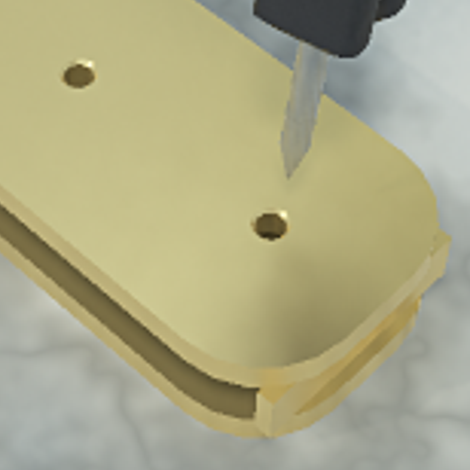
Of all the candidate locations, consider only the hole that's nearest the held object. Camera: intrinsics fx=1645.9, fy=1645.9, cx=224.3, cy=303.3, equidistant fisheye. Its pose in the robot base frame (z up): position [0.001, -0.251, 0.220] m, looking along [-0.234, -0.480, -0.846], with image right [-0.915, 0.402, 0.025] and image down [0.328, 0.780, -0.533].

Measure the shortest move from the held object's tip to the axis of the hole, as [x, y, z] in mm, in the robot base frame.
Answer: [2.5, 0.6, 0.0]

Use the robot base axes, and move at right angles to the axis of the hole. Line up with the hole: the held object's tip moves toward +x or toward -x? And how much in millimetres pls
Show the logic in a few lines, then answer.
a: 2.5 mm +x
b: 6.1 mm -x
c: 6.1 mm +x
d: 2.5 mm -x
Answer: Move to the right ≈ -1.9 mm, along [-0.88, 0.48, 0.00]
Move away from the viewer ≈ -1.7 mm, along [-0.48, -0.88, 0.00]
x: -1.9 × -0.88 + -1.7 × -0.48 = 2.5 mm
Answer: a

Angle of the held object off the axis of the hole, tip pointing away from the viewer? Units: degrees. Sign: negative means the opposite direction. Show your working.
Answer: If it were straight, the held object would be seen about 37° from end-on
It's seen about 47° from end-on
Its upper end leans 47 - 37 = 10° away from the viewer, so its tip points toward the viewer
Answer: -10

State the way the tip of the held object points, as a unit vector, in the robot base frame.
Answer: [0.16, 0.11, -0.98]

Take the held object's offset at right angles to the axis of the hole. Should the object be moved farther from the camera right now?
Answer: No

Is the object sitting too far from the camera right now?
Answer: Yes
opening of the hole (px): (271, 223)
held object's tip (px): (288, 177)
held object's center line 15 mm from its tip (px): (304, 99)
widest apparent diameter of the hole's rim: 32 px
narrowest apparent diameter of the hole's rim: 26 px
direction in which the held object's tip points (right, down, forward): [-0.12, 0.66, 0.74]
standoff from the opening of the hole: 9.5 mm
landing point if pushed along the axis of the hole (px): (284, 215)
